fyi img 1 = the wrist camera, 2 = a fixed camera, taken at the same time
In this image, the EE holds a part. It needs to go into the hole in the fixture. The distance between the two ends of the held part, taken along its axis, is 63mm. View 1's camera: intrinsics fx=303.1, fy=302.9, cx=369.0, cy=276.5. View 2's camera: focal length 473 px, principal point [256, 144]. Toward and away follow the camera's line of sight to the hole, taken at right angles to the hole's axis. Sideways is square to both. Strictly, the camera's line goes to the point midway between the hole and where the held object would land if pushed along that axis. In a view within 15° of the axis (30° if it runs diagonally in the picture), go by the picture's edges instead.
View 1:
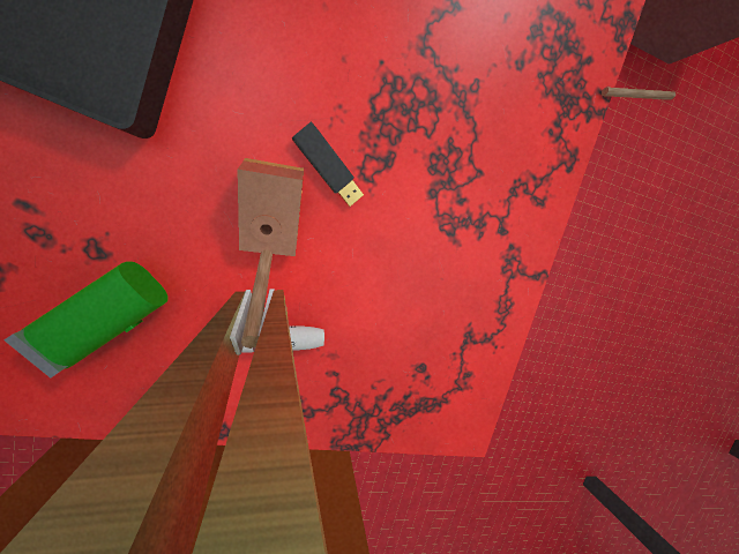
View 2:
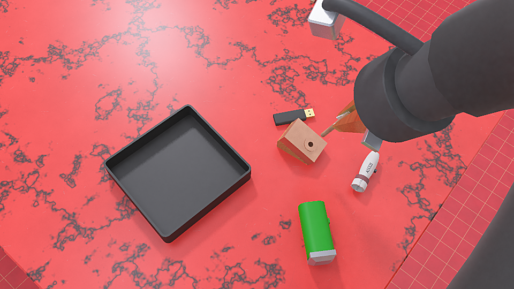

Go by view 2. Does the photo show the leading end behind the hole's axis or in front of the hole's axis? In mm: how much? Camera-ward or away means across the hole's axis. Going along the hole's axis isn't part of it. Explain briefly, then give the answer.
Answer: View 2: leading end at [322, 135], hole at [310, 144]
View 1: leading end at [266, 254], hole at [266, 229]
Let g be the gap along the axis, d the offset away from view 2's camera, and s the offset downward in view 2
s ≈ -2.4 mm
In view 2 it looks 17.5 mm out along the axis: 0.51 g + 0.86 d = 17.5
In view 1 it looks 3.5 mm across the axis (right is positive): 0.99 d - 0.16 s = 3.5
Solving: g = 29.0 mm, d = 3.1 mm
Final answer: Behind, 3.1 mm
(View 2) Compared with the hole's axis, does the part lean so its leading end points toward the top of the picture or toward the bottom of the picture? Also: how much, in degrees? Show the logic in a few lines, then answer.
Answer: Leading end at [322, 135]
20 mm back along its center line: [330, 129]
If it were straight, that would be at [330, 130]
The difference has a component of 1.4 px toward the top of the picture
At about 0.88 px/mm, that's 1.4 / 0.88 = 1.6 mm
Its rear end leans asin(1.6 / 20) = 5° that way, so its leading end points toward the bottom of the picture
Final answer: Down, 5 degrees
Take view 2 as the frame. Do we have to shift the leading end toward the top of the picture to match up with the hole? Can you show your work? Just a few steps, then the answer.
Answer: Leading end at [322, 135], hole at [310, 144]
Gap along the axis ≈ 29.1 mm
Pushed straight in, it lands at [311, 141]
Its miss has a component of 2.0 px toward the top of the picture
Scale that way ≈ 0.81 px/mm
Offset = 2.0 / 0.81 = 2.5 mm
Final answer: No
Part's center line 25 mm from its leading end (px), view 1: [261, 281]
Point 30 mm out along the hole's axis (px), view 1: [258, 256]
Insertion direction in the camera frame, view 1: [-0.14, -0.58, 0.81]
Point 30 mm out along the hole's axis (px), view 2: [322, 137]
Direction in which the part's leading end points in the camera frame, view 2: [-0.31, 0.33, 0.89]
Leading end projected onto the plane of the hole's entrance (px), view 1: [273, 228]
